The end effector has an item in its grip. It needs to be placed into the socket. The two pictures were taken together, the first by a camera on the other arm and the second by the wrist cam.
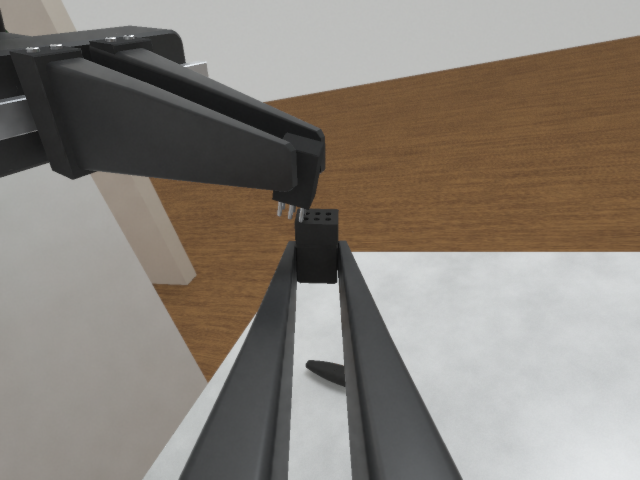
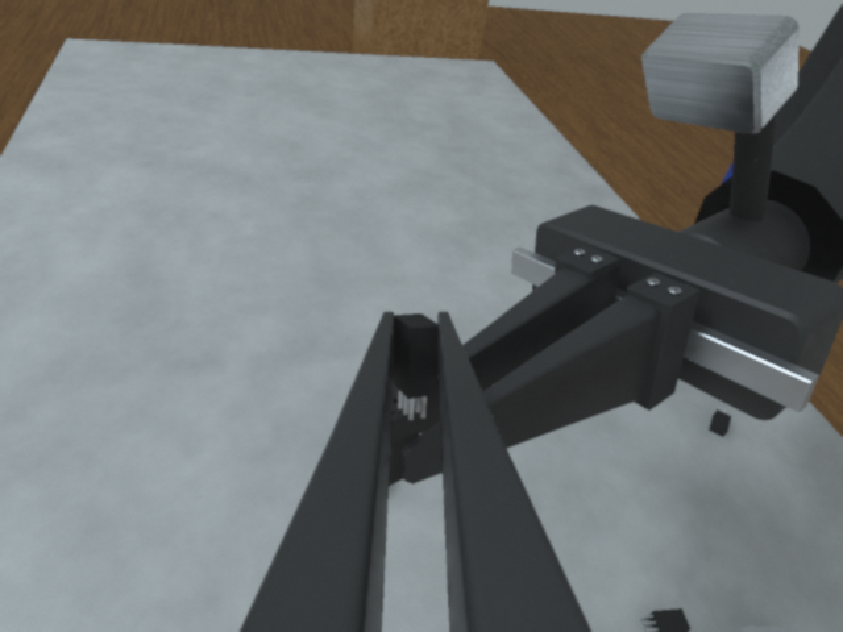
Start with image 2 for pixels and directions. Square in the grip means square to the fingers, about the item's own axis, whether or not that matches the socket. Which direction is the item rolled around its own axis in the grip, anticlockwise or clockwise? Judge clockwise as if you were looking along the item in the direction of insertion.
Anticlockwise
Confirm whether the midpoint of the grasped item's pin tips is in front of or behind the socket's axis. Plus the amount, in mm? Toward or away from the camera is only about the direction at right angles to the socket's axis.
In front, 6 mm
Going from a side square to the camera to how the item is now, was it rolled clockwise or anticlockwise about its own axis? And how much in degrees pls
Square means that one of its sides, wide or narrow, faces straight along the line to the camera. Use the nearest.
Anticlockwise, 25°
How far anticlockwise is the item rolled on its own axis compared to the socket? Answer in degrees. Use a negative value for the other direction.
-10
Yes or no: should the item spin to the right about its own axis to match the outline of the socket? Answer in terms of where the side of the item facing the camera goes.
Yes
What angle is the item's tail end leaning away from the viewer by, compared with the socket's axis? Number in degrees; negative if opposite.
14
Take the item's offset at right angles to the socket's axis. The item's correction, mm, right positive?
-5 mm
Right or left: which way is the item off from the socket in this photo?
It's off to the right.
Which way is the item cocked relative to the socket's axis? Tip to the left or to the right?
Left
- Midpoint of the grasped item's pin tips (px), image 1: (291, 214)
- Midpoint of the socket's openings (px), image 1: (317, 216)
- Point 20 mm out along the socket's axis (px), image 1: (316, 156)
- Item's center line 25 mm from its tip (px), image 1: (301, 145)
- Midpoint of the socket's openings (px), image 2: (391, 402)
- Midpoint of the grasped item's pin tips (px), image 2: (411, 412)
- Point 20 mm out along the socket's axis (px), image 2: (389, 341)
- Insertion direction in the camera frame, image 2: [-0.01, 0.87, 0.50]
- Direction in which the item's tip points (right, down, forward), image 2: [-0.06, 0.96, 0.27]
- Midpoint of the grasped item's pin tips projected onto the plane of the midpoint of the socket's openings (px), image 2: (411, 416)
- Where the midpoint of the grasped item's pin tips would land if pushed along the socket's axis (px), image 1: (291, 218)
